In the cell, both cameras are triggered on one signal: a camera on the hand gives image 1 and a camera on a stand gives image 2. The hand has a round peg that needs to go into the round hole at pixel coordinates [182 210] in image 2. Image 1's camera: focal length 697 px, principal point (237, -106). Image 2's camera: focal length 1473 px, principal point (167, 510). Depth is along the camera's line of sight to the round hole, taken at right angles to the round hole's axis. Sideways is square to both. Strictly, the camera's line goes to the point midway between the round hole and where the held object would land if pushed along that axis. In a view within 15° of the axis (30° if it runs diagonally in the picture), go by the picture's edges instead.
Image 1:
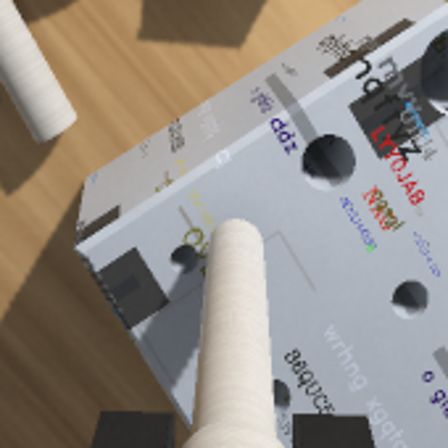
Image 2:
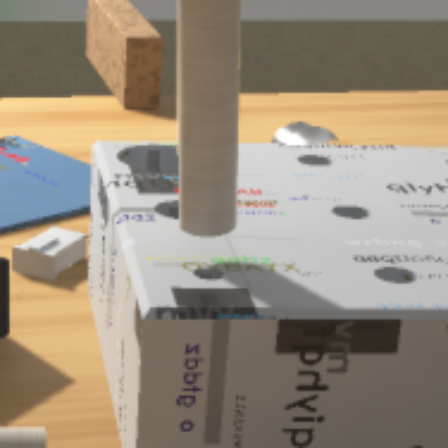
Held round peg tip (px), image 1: (235, 246)
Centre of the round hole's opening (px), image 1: (328, 162)
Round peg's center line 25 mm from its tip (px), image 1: (235, 304)
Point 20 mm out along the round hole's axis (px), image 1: (351, 193)
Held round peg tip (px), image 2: (207, 223)
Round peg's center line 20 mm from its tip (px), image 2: (208, 143)
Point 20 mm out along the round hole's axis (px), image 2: (187, 132)
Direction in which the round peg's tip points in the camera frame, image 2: [0.01, 0.79, 0.61]
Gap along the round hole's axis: 7.4 mm
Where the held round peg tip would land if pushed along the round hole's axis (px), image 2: (205, 253)
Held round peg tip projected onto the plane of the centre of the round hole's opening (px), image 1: (231, 232)

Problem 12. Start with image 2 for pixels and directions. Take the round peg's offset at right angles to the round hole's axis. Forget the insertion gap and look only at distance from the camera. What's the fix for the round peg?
Move it away from the camera.

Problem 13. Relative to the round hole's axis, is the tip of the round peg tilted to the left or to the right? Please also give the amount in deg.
3° right

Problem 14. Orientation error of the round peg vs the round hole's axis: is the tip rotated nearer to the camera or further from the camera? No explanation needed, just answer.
Further

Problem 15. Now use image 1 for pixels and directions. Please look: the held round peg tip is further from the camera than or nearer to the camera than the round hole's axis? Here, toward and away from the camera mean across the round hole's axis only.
Further

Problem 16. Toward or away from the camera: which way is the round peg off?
Away from the camera

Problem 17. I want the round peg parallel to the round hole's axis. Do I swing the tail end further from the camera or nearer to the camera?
Further
